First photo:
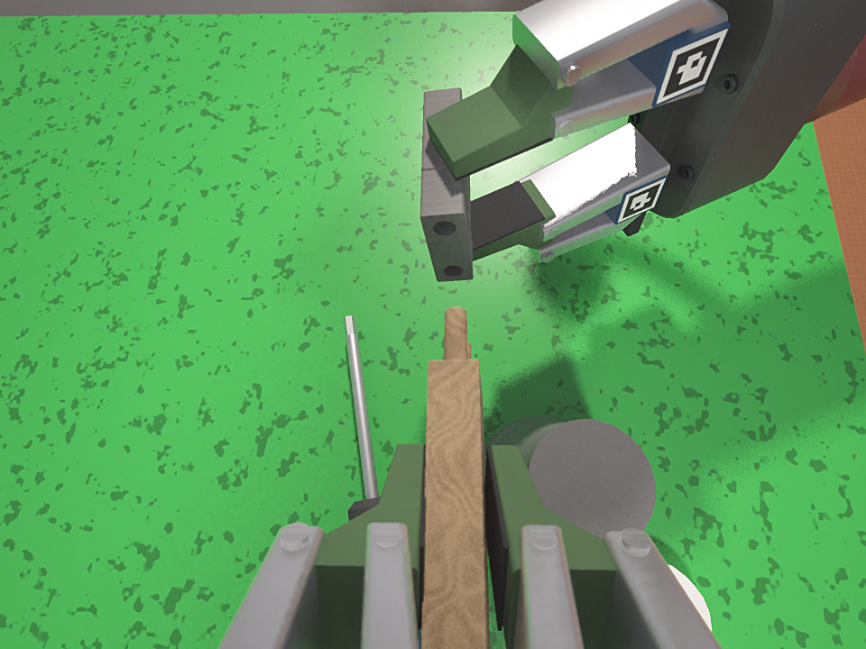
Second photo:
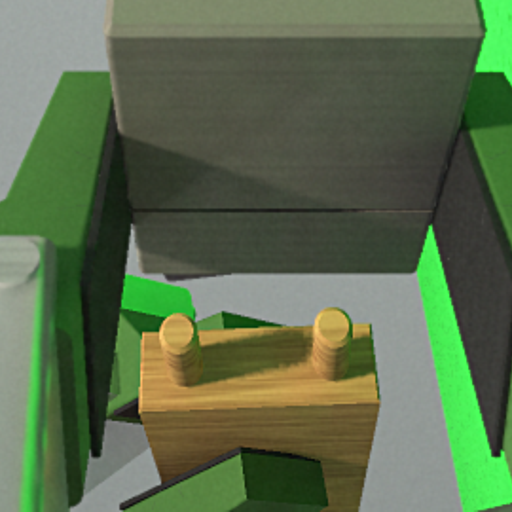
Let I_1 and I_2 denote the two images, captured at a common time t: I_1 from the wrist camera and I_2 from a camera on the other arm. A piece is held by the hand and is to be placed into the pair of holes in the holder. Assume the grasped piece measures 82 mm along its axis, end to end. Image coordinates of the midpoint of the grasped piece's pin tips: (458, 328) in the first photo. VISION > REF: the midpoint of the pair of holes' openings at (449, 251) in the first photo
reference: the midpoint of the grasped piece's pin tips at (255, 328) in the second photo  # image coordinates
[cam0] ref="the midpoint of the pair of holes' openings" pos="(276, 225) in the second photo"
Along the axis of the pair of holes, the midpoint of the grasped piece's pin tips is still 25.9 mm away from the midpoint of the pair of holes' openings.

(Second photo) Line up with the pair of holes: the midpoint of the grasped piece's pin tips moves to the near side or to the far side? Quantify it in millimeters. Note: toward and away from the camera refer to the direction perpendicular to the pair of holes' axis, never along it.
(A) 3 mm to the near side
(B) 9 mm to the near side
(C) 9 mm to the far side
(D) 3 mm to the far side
D
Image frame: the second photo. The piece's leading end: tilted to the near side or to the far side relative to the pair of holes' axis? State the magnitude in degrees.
1° to the near side
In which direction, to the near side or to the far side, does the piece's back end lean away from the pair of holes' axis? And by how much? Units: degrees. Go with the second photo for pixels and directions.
1° to the far side
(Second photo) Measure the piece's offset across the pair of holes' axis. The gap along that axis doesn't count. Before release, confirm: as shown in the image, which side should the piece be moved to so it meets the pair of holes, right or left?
Right
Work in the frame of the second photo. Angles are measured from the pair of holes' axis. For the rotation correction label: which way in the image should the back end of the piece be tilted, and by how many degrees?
Left, 2°
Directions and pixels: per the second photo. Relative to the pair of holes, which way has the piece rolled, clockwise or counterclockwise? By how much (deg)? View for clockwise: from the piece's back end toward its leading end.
1° clockwise
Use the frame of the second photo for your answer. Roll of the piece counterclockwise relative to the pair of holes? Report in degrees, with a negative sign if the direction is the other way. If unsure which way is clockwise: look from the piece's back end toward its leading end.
-1
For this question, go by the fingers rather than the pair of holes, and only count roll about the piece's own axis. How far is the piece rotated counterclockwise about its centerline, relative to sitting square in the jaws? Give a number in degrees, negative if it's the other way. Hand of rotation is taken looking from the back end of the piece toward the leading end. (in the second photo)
7
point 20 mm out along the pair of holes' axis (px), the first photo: (449, 312)
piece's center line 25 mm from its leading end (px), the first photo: (459, 424)
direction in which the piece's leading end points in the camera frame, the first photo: [0.01, -0.91, 0.42]
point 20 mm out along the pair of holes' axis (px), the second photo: (272, 291)
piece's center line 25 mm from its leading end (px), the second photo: (259, 388)
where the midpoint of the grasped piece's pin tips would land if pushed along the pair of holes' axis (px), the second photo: (259, 246)
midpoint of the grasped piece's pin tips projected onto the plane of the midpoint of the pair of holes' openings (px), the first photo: (457, 246)
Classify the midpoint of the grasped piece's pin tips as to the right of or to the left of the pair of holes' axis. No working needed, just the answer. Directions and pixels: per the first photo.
right
